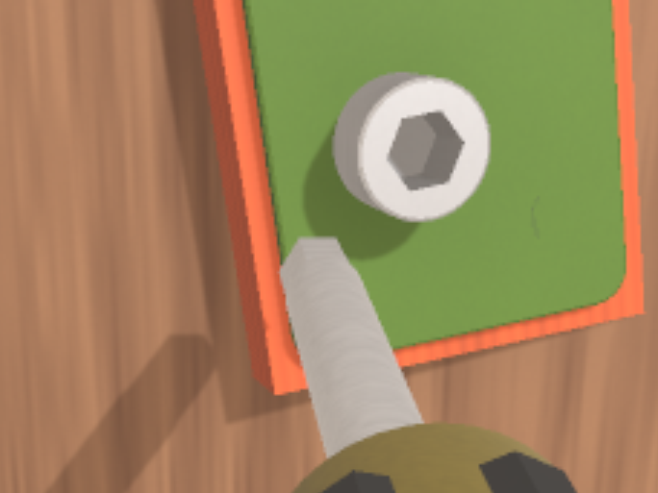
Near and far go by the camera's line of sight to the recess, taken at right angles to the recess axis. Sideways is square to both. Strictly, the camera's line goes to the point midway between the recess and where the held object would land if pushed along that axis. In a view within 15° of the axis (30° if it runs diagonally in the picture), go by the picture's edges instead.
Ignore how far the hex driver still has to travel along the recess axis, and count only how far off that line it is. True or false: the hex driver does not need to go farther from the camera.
False
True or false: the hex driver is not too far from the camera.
True
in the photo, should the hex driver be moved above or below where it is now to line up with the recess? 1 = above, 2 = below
1
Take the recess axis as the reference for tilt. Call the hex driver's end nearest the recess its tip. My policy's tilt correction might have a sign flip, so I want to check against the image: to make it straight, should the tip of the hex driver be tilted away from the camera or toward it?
The tip should be tilted toward the camera.
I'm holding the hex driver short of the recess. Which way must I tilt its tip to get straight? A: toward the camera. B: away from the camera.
A
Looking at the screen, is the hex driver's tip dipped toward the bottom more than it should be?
No
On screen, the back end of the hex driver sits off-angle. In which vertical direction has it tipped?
Down
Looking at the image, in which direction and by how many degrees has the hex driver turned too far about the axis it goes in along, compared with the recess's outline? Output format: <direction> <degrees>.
clockwise 10
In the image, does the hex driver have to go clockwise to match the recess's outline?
No.
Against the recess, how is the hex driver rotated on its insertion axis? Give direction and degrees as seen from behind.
Clockwise 10°
